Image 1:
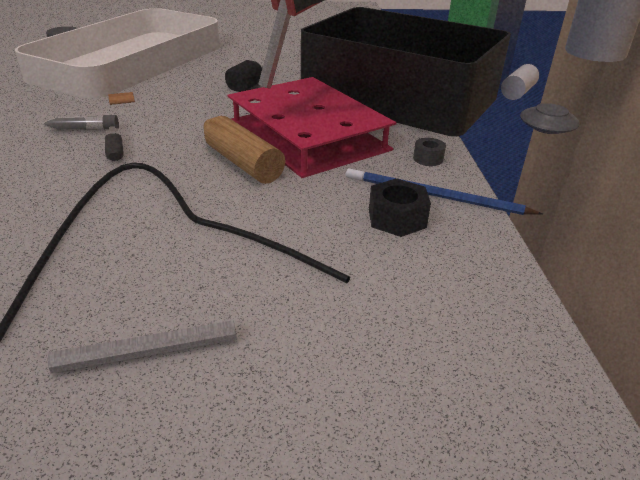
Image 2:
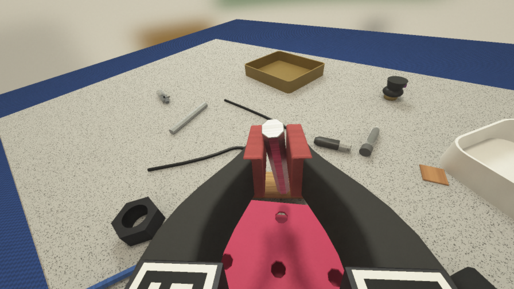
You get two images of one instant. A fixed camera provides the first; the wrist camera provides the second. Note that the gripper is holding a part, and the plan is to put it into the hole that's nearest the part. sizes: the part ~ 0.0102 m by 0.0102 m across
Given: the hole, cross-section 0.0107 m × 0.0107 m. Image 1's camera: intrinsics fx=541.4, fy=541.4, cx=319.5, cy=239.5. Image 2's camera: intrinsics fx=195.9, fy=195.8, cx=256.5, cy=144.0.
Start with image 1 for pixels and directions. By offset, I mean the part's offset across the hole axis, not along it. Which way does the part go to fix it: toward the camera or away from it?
Away from the camera, 5.2 mm.
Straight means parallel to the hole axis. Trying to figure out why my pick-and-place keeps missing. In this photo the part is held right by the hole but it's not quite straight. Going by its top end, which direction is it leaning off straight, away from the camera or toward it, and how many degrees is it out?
Away from the camera, 6°
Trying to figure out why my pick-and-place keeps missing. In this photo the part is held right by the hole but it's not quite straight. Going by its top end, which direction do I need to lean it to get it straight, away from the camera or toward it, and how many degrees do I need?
Toward the camera, 6°
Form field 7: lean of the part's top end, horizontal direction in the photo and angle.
Right, 17°
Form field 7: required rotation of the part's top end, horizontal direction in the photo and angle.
Left, 17°
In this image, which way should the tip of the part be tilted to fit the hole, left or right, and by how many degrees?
Right, 17 degrees
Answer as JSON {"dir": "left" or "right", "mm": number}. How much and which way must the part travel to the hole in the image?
{"dir": "right", "mm": 10.6}
